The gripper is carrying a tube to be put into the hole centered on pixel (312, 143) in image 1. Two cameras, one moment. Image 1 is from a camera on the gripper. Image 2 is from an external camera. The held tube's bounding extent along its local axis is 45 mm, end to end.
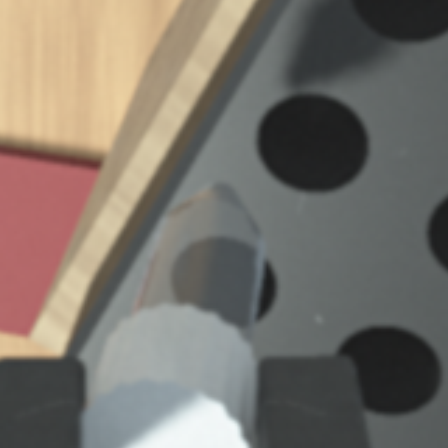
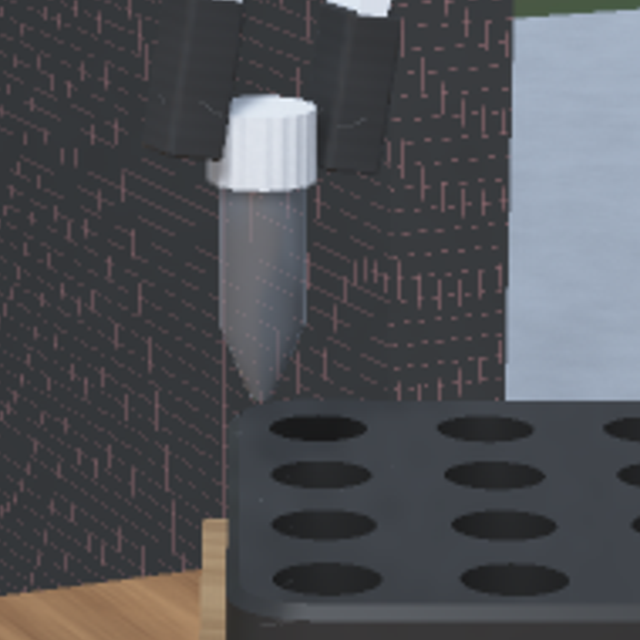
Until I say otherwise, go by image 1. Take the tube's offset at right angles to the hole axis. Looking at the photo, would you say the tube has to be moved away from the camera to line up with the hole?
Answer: No
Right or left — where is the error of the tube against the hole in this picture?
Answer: Left
